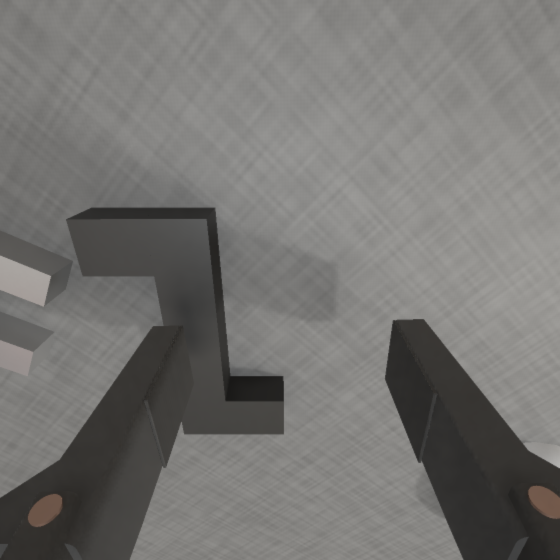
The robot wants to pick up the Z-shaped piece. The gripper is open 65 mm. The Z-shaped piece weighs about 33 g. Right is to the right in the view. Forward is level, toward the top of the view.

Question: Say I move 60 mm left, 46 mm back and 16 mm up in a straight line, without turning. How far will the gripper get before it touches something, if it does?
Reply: All the way
